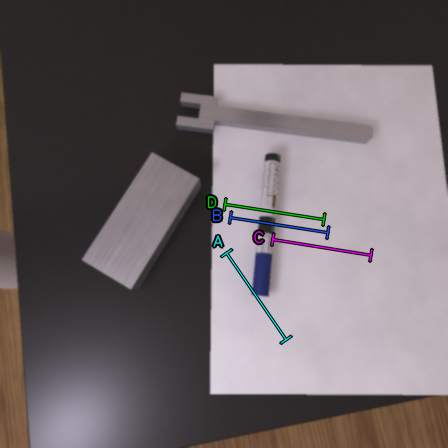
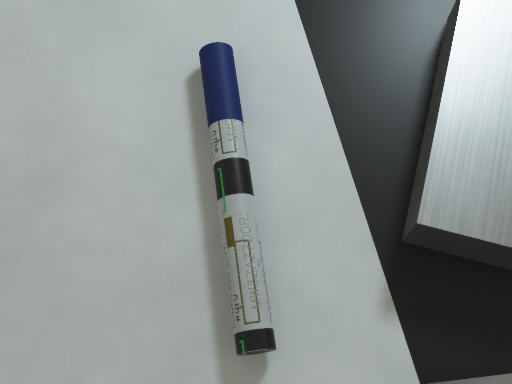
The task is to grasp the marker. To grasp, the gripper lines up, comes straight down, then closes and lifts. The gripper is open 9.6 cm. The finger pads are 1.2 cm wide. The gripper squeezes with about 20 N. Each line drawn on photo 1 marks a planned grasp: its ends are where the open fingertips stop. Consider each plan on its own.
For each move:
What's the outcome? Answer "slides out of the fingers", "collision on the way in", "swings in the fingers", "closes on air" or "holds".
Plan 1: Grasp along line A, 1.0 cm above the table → slides out of the fingers
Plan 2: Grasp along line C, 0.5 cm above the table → collision on the way in
